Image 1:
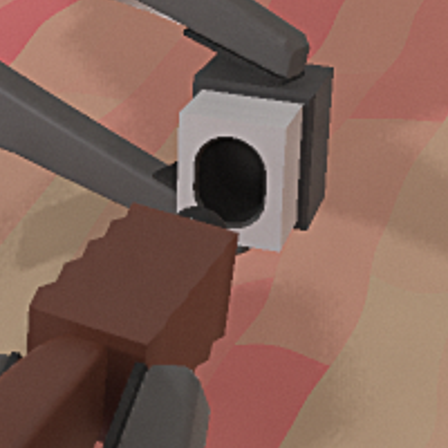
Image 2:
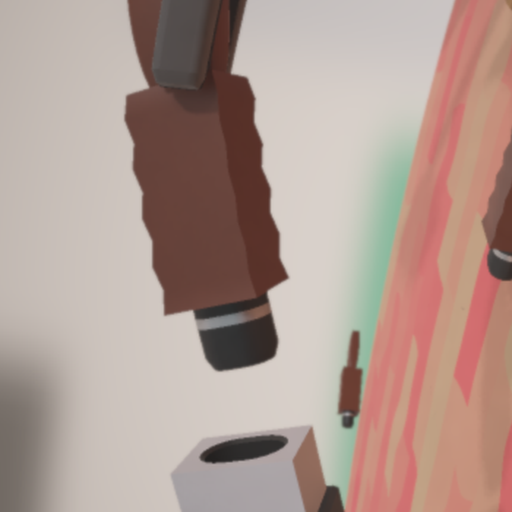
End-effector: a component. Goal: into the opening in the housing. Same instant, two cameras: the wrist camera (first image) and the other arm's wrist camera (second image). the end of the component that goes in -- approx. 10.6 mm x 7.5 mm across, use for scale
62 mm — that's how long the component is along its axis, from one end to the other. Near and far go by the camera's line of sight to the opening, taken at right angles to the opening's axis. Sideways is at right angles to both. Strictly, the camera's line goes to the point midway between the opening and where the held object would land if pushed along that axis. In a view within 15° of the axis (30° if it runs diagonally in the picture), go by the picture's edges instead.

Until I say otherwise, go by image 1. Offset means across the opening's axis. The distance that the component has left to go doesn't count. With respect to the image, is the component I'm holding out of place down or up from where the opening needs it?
down
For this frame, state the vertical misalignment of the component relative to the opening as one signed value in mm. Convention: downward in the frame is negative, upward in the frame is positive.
-3.0 mm
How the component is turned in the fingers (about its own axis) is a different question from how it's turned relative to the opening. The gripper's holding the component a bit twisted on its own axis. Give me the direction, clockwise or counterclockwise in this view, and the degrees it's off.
Clockwise, 15°
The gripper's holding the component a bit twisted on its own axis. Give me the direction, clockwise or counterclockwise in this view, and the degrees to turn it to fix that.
Counterclockwise, 15°
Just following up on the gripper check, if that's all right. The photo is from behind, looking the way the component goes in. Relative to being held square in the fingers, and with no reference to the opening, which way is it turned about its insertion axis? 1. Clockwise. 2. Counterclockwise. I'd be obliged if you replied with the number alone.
1
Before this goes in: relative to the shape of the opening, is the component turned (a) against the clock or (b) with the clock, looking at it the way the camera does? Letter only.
b
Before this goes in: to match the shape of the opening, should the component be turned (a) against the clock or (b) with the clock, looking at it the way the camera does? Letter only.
a
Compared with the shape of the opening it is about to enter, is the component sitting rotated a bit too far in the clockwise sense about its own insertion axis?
Yes
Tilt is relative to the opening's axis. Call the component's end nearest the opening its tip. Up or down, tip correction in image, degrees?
Up 3°
